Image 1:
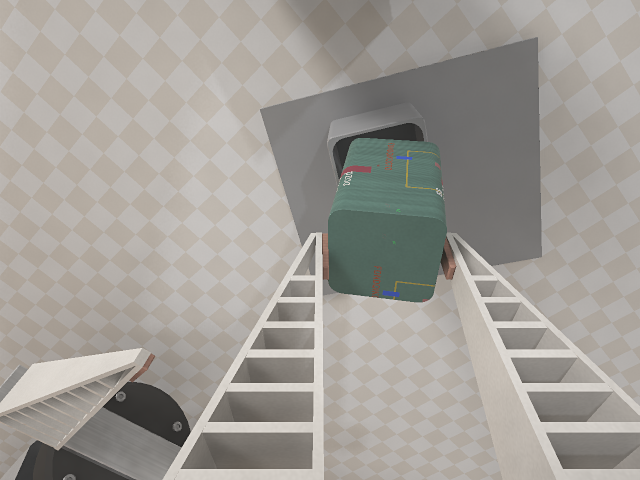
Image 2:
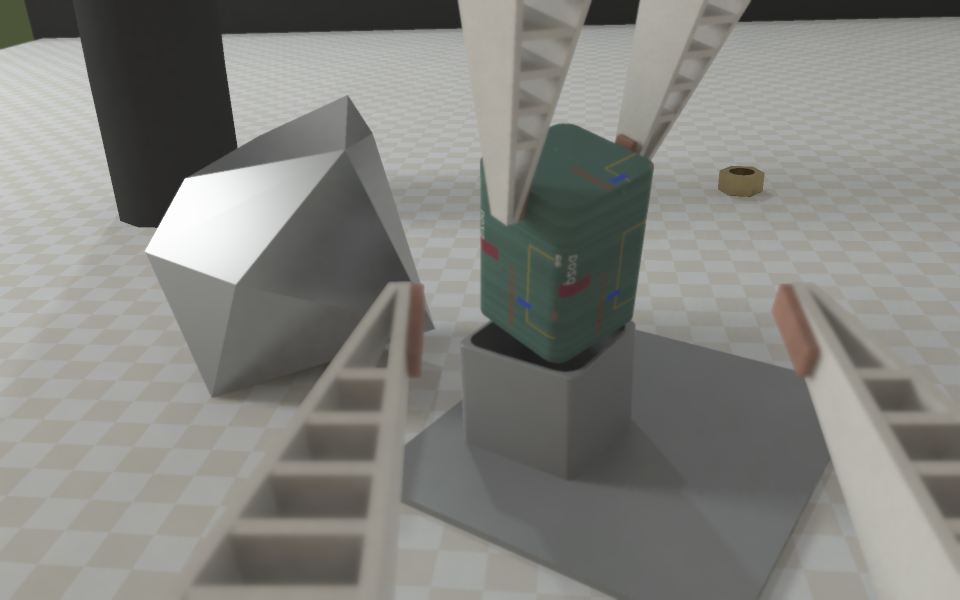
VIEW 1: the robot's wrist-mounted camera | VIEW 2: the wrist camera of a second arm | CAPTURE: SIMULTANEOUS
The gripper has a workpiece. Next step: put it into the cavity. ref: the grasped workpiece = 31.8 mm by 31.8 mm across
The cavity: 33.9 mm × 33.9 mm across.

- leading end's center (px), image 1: (390, 179)
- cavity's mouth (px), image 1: (382, 174)
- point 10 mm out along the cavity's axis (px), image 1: (384, 182)
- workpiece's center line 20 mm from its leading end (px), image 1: (387, 209)
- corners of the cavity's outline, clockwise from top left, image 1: (329, 141), (421, 119), (433, 204), (349, 222)
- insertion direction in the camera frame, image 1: [0.06, -0.46, 0.89]
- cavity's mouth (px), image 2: (548, 332)
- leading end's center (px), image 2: (556, 311)
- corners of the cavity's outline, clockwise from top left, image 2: (462, 342), (528, 296), (632, 322), (573, 376)
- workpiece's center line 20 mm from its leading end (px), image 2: (560, 251)
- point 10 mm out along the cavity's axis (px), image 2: (548, 299)
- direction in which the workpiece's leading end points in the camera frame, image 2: [0.01, 0.79, 0.62]
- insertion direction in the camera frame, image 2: [0.04, 0.90, 0.43]
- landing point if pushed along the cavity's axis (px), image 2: (556, 329)
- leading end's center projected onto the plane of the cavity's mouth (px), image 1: (389, 175)
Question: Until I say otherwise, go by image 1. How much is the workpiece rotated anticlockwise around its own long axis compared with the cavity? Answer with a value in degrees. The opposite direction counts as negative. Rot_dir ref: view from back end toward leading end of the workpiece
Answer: -15
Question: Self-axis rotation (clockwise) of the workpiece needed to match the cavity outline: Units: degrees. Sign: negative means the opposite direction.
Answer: -15
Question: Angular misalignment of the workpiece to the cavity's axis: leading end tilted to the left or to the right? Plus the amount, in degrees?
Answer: right, 10°
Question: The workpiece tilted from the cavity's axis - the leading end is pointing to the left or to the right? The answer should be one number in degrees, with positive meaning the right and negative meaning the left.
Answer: 10
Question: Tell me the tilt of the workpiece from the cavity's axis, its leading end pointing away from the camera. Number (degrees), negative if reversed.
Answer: -8
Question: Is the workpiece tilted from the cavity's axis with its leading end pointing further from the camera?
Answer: no
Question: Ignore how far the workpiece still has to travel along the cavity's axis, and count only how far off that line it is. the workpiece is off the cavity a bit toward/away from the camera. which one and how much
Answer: away, 1 mm
